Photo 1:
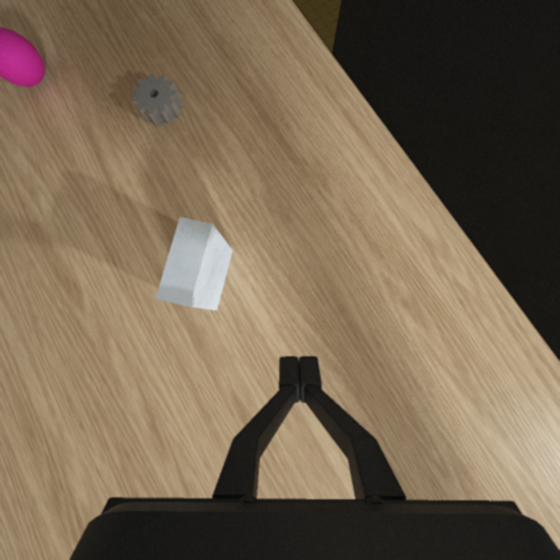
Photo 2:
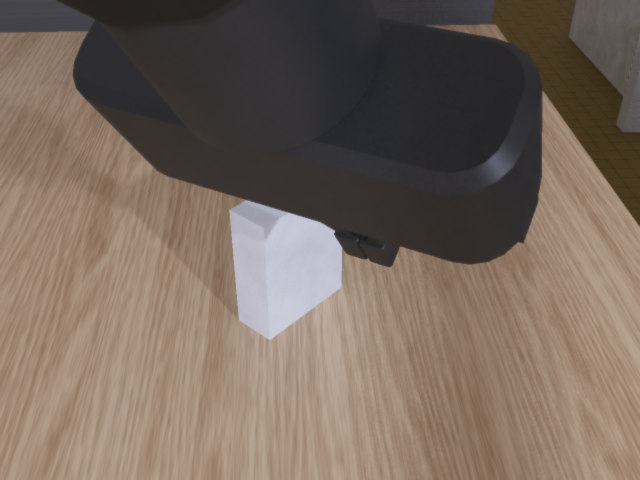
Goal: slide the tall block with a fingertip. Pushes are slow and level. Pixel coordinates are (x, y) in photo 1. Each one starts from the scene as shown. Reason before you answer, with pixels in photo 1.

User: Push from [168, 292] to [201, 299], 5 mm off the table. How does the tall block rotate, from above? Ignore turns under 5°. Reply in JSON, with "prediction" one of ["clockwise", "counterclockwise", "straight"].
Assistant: Center of mass: [201, 270]
Looking along the push, its line passes 24 mm right of the center of mass.
Pushing on the right turns it counterclockwise.
Answer: {"prediction": "counterclockwise"}

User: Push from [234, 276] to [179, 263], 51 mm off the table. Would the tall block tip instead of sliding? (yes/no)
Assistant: Center of mass: [201, 270]
The push is 51 mm up, and the edge of the base is 12 mm past the center of mass.
Tipping takes table friction over about 0.2, and most tables have more.
Answer: yes

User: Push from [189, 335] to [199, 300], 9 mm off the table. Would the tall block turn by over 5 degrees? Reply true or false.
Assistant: Center of mass: [201, 270]
Looking along the push, its line passes 4 mm left of the center of mass.
That leaves almost no lever to turn it.
Answer: false
